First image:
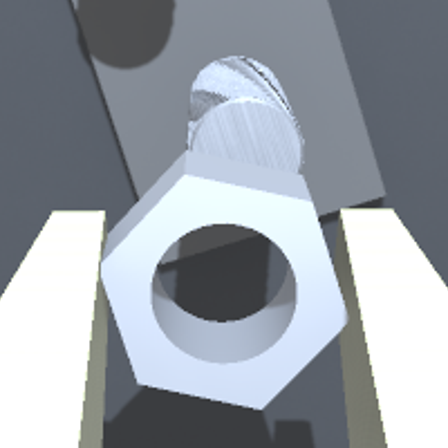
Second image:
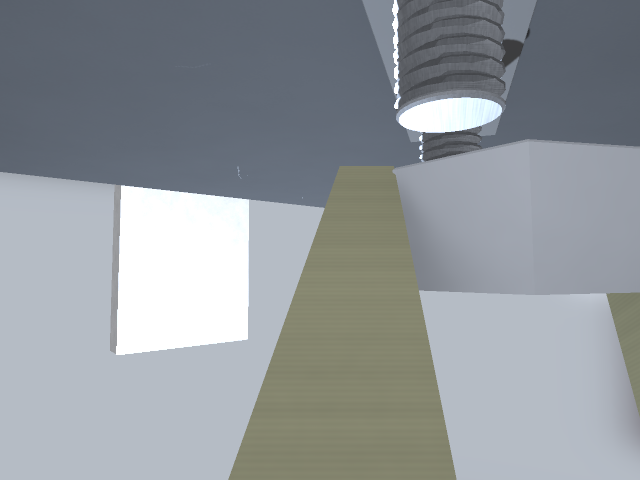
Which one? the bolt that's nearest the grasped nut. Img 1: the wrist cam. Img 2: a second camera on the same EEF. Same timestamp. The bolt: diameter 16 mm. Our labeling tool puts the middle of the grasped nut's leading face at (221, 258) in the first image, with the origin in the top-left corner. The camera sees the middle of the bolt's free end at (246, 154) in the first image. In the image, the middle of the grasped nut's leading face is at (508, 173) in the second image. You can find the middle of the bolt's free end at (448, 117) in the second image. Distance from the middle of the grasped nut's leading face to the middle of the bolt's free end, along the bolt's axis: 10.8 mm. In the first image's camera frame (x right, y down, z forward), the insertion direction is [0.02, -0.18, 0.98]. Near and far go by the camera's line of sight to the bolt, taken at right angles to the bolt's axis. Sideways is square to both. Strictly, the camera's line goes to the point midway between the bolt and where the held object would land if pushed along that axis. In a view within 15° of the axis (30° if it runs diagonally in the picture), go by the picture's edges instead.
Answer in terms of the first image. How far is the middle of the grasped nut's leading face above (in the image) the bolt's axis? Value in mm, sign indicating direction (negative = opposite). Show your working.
Leading end at (221, 258), bolt at (246, 154)
Gap along the axis ≈ 10.8 mm
Pushed straight on, it lands at (220, 234)
Its miss has a component of 80.2 px down in the image
Scale that way ≈ 7.22 px/mm
Offset = 80.2 / 7.22 = 11.1 mm
So: -11.1
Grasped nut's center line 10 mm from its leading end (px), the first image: (223, 284)
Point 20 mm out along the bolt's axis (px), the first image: (253, 190)
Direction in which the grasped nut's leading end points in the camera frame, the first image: [0.02, -0.17, 0.98]
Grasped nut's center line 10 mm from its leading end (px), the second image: (511, 256)
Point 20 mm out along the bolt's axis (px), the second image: (452, 252)
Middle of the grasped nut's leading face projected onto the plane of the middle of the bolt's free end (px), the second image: (505, 85)
